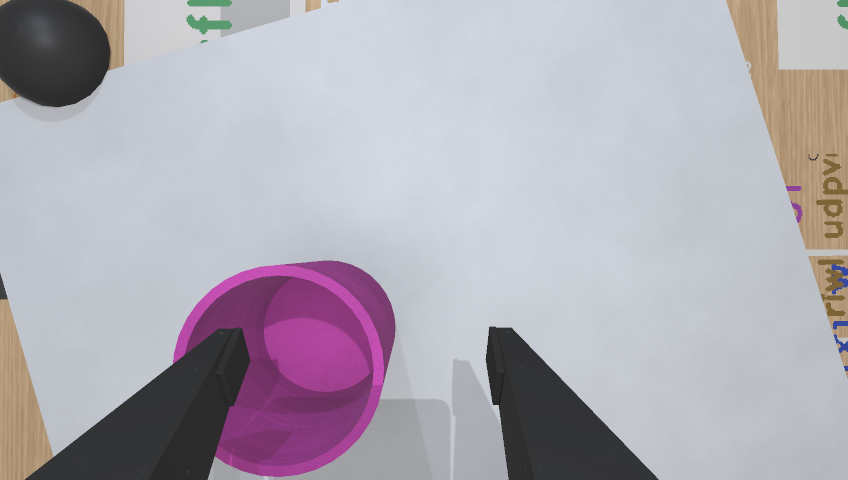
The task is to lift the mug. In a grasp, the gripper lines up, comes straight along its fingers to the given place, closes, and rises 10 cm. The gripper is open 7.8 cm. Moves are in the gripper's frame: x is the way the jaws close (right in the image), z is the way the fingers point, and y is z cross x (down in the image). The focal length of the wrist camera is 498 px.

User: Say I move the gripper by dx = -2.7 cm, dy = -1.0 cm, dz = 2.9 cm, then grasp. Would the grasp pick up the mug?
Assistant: Yes
